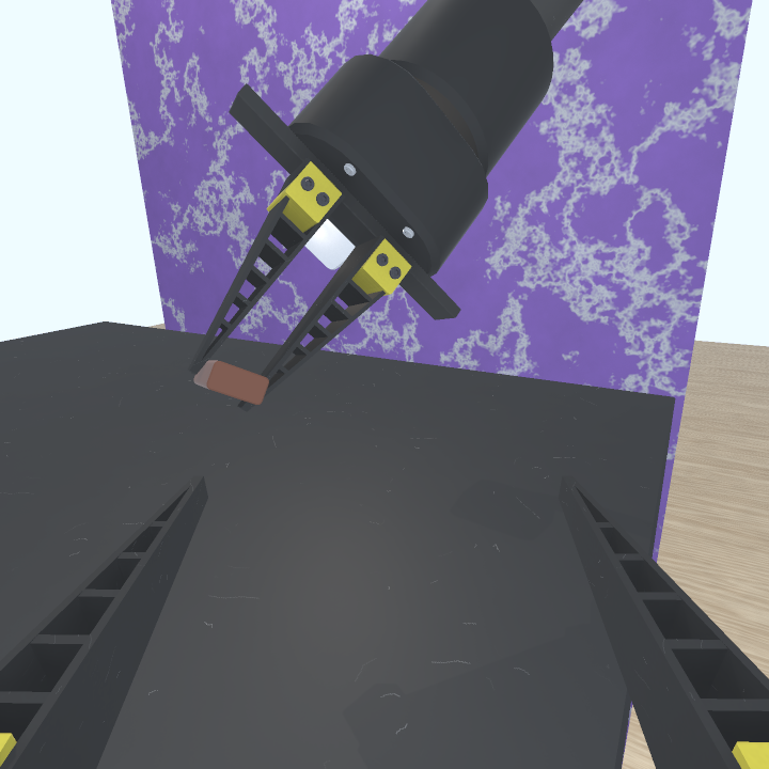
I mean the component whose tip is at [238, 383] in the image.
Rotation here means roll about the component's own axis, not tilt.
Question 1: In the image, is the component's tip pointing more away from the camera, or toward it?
toward
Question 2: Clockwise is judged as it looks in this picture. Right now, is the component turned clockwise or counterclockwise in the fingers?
counterclockwise
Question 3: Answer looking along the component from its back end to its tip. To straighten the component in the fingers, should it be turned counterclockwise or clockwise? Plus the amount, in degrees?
counterclockwise, 18°
